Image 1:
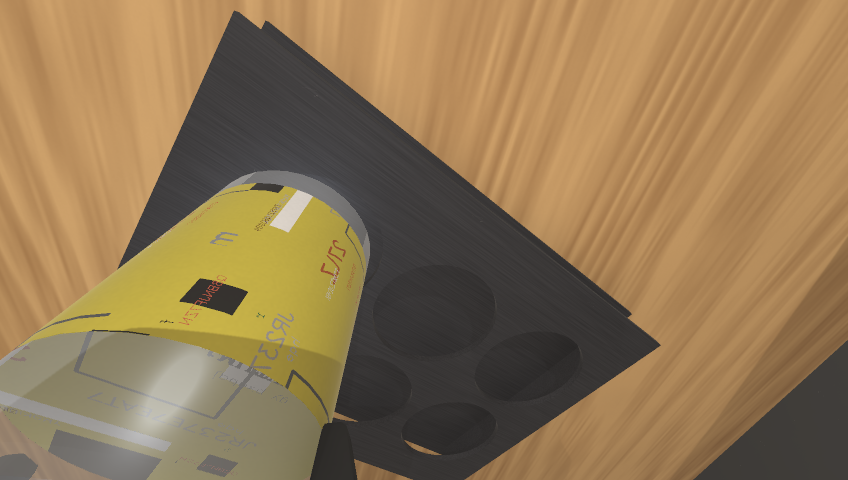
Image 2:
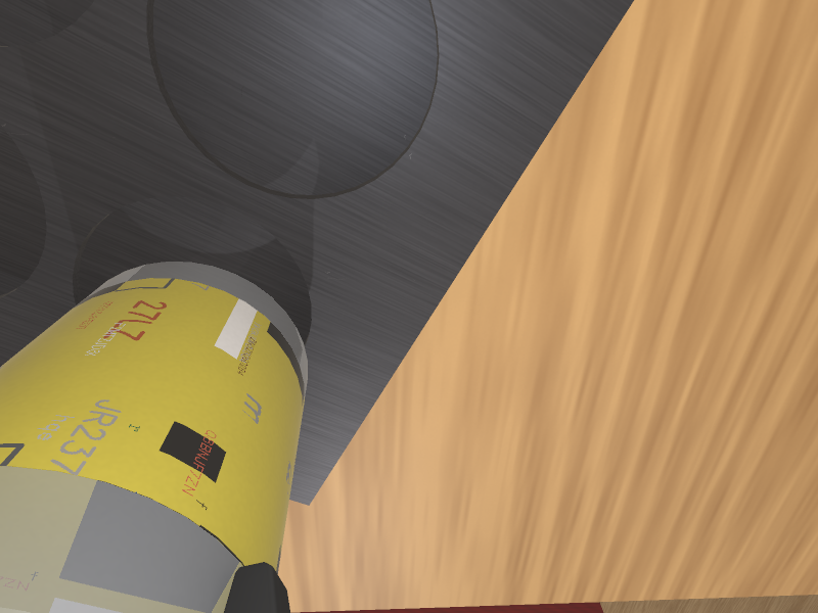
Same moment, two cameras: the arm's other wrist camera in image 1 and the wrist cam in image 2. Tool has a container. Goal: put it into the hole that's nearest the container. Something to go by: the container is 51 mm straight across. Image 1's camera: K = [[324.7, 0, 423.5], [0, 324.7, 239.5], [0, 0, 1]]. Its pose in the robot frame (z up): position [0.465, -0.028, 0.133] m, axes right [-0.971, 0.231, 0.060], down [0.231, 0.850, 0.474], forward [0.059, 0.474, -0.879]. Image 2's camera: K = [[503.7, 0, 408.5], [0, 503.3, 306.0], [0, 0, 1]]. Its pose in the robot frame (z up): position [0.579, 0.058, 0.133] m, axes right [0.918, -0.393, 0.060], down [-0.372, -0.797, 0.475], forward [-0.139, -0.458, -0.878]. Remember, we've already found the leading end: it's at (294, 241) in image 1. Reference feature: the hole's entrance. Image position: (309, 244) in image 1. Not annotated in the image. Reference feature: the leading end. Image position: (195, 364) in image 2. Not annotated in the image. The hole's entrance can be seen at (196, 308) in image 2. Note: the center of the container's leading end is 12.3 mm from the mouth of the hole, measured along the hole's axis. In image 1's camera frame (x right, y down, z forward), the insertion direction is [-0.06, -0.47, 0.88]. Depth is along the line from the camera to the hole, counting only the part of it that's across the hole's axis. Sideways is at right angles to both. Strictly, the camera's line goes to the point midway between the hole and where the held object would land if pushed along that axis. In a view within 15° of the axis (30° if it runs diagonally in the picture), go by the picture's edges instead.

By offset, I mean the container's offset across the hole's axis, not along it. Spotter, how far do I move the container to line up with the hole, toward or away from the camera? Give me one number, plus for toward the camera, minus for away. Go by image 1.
-6.3 mm
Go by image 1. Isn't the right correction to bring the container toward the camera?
No
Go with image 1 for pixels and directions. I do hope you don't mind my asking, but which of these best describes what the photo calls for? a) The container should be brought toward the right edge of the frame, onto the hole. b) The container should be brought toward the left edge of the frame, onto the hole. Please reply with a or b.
a
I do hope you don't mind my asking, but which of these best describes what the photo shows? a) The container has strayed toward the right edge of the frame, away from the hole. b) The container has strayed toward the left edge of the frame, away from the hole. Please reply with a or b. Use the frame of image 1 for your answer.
b
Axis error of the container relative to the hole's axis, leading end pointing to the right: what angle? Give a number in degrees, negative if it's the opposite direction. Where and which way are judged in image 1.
0
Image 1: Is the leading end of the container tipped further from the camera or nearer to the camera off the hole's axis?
nearer
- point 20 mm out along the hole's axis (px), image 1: (294, 274)
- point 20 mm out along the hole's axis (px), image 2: (166, 354)
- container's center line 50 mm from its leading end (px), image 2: (92, 548)
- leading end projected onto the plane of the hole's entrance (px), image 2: (210, 335)
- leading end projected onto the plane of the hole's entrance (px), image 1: (304, 225)
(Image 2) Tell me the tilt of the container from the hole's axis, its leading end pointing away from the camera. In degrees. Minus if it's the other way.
5
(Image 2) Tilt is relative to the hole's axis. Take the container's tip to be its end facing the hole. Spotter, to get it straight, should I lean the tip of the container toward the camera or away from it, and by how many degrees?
Toward the camera, 5°
